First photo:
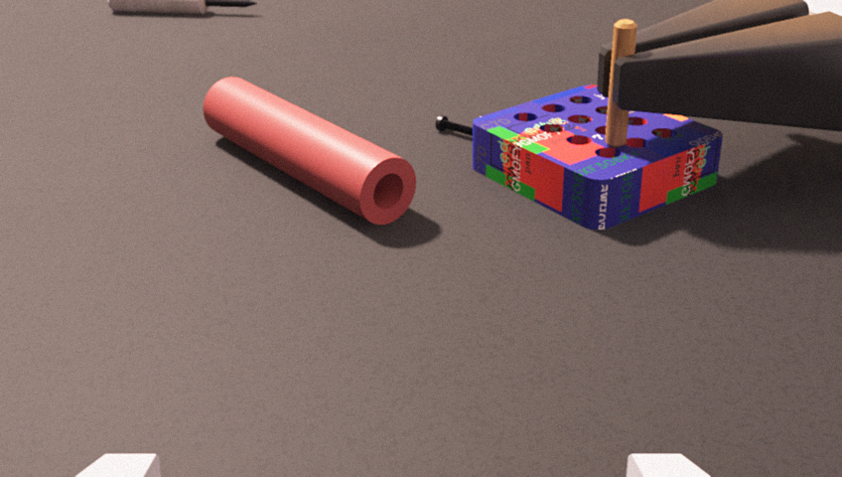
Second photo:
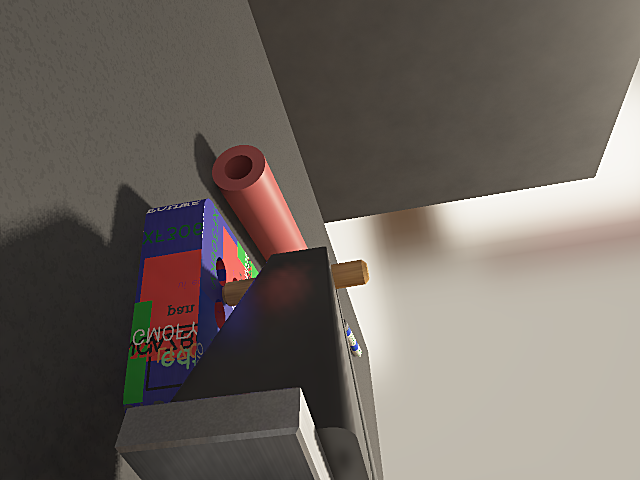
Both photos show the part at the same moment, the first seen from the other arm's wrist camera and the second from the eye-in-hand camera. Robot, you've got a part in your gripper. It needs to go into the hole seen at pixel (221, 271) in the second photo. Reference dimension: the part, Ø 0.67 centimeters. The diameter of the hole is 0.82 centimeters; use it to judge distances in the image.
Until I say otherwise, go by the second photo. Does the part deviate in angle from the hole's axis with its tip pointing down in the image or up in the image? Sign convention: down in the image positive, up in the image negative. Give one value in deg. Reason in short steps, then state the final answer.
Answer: Tip at (224, 295)
30 mm back along its center line: (331, 277)
If it were straight, that would be at (332, 278)
The difference has a component of 1.3 px up in the image
At about 3.76 px/mm, that's 1.3 / 3.76 = 0.3 mm
Its tail end leans asin(0.3 / 30) = 1° that way, so its tip points down in the image
So: +1
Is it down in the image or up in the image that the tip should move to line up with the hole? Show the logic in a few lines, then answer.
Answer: Tip at (224, 295), hole at (221, 271)
Gap along the axis ≈ 0.2 mm
Pushed straight in, it lands at (224, 295)
Its miss has a component of 23.7 px down in the image
Scale that way ≈ 3.64 px/mm
Offset = 23.7 / 3.64 = 6.5 mm
So: Up
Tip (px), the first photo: (615, 144)
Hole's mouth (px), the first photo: (607, 152)
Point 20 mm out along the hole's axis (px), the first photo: (612, 91)
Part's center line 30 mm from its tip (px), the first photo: (623, 53)
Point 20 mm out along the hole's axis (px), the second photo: (291, 260)
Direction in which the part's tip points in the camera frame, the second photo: [-0.97, 0.17, 0.14]
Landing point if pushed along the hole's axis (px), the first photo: (615, 145)
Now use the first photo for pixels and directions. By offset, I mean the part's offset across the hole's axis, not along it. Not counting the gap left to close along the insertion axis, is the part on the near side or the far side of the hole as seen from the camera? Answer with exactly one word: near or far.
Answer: far
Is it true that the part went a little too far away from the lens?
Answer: Yes
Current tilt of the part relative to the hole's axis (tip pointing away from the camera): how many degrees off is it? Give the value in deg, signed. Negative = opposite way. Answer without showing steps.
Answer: +1
